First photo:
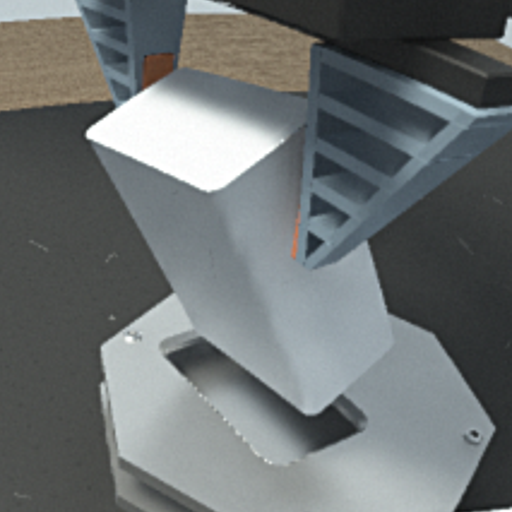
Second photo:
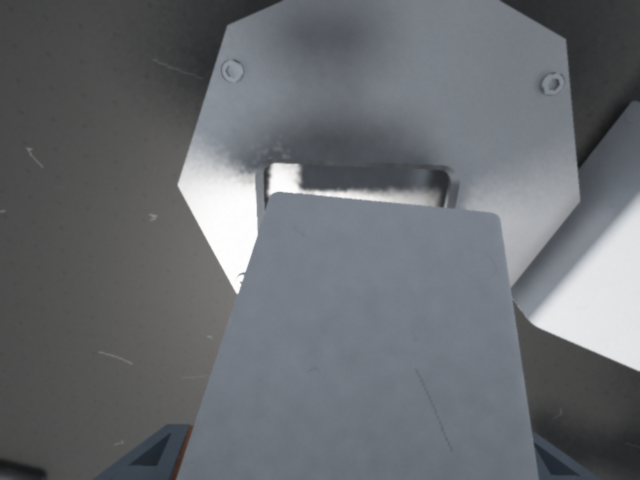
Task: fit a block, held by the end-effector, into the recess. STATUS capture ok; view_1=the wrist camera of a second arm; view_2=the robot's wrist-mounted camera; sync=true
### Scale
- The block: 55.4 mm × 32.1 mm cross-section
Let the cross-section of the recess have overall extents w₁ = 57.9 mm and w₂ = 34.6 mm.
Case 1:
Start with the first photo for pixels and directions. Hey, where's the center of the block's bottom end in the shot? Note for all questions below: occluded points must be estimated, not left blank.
[289, 333]
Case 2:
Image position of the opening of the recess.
[260, 382]
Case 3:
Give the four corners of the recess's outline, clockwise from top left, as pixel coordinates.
[159, 344], [248, 316], [367, 422], [274, 464]
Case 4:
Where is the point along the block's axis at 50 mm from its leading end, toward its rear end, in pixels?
[228, 192]
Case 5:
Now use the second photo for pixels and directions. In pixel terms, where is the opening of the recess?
[354, 221]
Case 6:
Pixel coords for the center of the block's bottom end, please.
[376, 241]
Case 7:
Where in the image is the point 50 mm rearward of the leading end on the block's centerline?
[356, 446]
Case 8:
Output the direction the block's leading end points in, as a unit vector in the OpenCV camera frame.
[0.16, -0.79, 0.60]
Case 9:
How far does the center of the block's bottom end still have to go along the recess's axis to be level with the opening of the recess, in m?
0.0198 m
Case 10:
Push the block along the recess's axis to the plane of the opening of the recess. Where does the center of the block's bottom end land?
[368, 213]
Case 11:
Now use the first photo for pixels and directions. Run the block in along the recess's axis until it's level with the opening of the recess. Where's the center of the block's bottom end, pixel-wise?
[277, 387]
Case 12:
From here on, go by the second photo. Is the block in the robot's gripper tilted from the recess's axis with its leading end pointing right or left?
Right
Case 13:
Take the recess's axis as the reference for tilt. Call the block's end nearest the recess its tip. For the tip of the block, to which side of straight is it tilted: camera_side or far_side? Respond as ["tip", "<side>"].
["tip", "camera_side"]
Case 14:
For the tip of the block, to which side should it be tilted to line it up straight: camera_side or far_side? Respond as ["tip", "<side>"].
["tip", "far_side"]
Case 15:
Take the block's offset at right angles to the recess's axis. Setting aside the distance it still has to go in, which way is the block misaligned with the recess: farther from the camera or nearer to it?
Nearer
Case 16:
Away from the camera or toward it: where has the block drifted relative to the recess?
Toward it
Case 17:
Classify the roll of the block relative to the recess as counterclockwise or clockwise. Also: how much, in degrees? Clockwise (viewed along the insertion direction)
Counterclockwise, 1°
